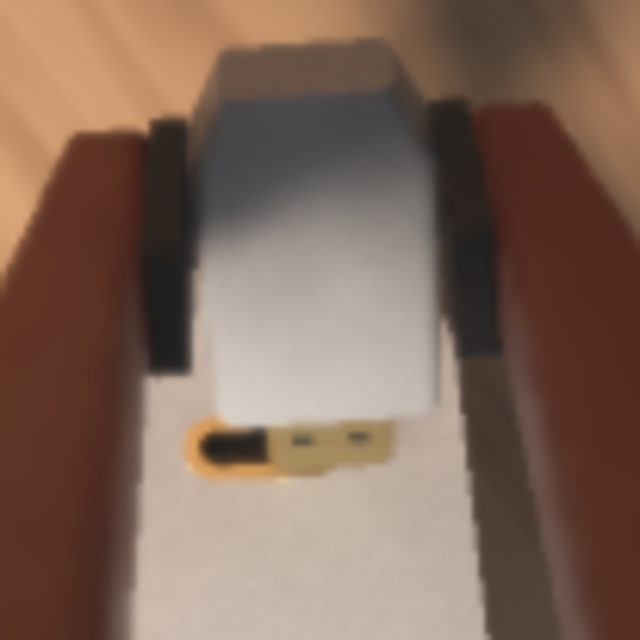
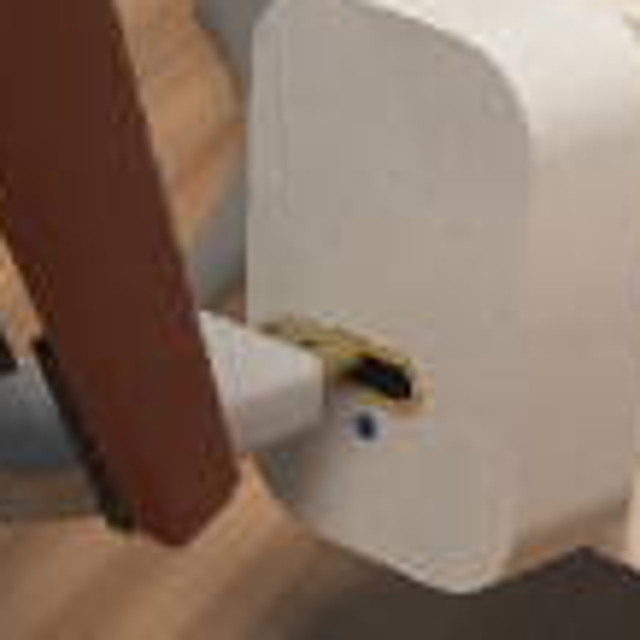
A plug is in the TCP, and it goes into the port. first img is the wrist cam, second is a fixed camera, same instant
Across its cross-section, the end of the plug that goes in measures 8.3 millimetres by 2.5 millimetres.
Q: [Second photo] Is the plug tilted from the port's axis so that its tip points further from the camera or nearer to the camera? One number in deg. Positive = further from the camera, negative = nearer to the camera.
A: +2
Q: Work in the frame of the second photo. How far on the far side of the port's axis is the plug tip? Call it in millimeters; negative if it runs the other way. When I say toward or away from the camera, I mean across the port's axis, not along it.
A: +3.0
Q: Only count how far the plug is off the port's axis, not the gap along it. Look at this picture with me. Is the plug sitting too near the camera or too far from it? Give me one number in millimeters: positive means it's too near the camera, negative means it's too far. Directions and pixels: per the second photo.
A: -3.0 mm
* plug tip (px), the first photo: (332, 453)
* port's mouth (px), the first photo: (264, 446)
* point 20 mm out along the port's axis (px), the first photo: (257, 247)
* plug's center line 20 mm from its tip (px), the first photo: (317, 254)
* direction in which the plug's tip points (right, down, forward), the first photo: [0.08, 0.76, 0.64]
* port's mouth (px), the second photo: (369, 372)
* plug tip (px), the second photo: (320, 340)
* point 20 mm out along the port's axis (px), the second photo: (171, 446)
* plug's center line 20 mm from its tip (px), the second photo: (128, 415)
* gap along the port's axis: 0.8 mm
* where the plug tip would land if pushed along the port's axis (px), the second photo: (328, 337)
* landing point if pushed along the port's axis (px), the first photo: (332, 461)
